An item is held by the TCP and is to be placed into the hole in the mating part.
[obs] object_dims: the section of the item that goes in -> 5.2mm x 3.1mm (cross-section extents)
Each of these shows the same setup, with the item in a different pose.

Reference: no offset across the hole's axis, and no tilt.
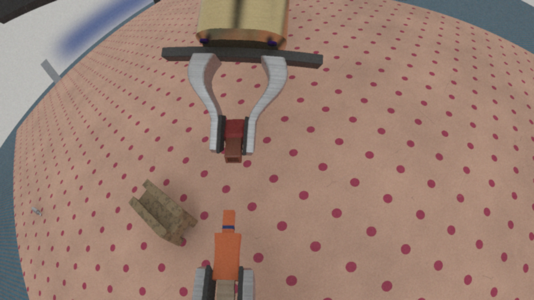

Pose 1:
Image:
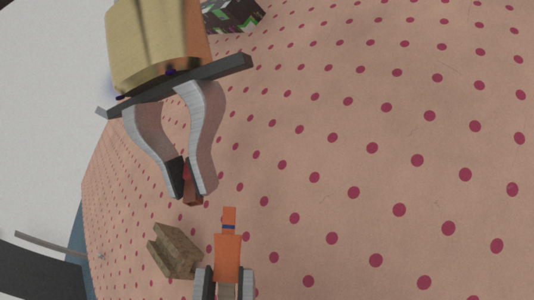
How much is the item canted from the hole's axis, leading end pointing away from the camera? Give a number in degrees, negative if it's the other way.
-16
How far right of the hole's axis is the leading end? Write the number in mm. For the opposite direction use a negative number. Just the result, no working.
17
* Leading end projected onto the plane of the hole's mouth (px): (229, 192)

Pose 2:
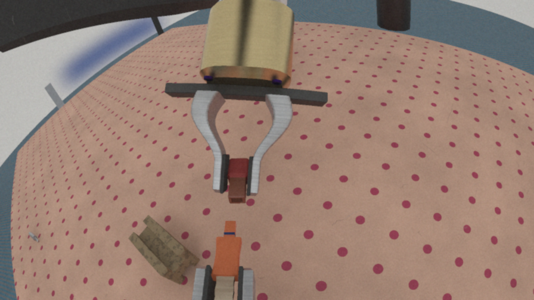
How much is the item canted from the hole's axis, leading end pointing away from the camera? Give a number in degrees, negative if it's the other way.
15
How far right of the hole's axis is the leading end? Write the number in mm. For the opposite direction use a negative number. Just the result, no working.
-2
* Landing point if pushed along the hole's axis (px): (232, 203)

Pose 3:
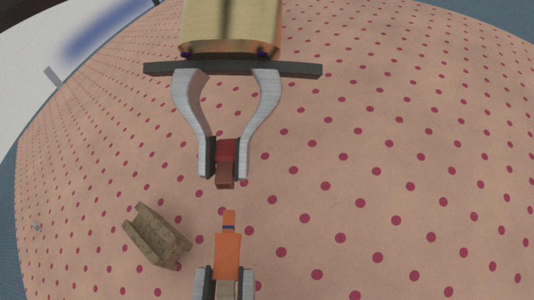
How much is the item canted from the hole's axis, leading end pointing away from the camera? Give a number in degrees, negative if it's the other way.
0
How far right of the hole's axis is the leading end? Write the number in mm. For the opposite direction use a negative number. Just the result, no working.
3
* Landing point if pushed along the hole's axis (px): (230, 189)

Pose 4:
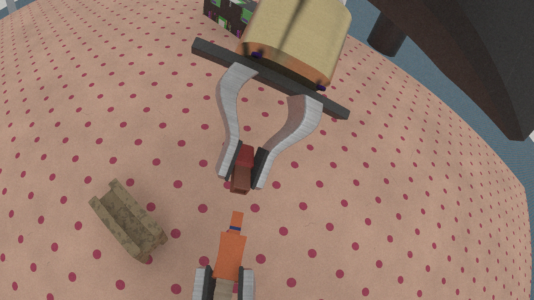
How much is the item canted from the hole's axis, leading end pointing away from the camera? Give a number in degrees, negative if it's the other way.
3
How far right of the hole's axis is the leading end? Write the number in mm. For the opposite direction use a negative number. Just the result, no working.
0
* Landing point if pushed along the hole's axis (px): (239, 192)
